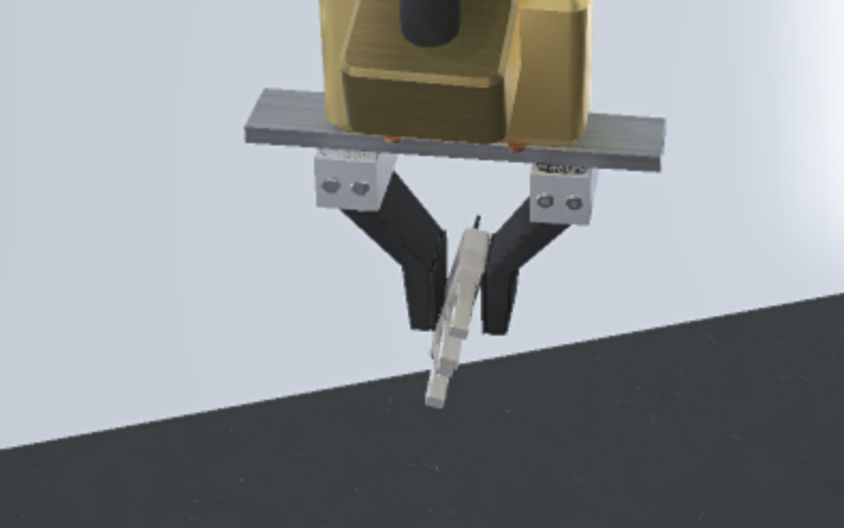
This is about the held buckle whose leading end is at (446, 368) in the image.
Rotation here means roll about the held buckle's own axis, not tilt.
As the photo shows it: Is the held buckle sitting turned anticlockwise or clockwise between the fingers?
clockwise
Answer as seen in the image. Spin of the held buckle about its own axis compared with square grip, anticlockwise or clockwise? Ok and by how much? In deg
clockwise, 15.6 deg
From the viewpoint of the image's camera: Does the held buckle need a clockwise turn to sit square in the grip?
no
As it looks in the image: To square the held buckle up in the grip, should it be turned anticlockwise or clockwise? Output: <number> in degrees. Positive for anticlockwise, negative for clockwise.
+15.6
